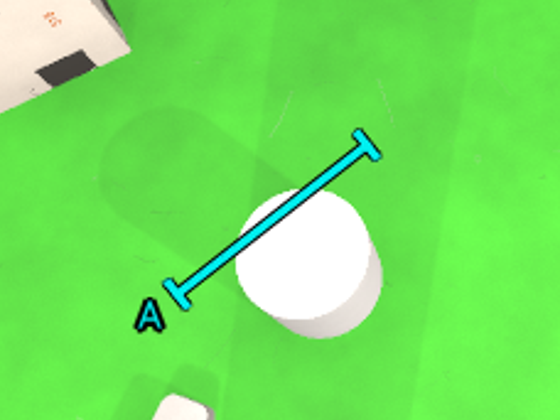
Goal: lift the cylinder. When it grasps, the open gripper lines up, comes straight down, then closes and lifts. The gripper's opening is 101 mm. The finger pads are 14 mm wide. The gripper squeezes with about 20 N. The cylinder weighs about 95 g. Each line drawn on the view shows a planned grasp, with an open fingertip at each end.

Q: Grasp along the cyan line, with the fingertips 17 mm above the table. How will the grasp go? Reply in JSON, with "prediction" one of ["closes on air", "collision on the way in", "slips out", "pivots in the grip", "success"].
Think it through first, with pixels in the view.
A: Open fingertips: [177, 294] and [366, 145]
Way in: clear.
The fingers overlap it by 34 mm from their tips.
They meet a corner or a slope.
That's too steep for friction to hold.
Answer: {"prediction": "slips out"}
